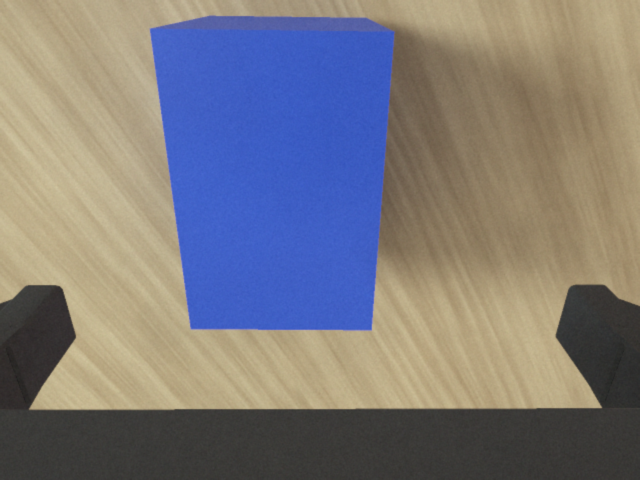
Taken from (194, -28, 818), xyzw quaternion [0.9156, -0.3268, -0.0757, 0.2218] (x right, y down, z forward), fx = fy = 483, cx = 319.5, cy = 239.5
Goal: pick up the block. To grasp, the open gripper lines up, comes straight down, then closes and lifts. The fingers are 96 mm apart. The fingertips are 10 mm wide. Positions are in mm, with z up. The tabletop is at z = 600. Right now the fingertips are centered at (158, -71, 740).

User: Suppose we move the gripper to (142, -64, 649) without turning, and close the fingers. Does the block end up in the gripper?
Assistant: Yes.

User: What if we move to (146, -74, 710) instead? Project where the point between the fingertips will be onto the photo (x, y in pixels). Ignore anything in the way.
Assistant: (284, 274)
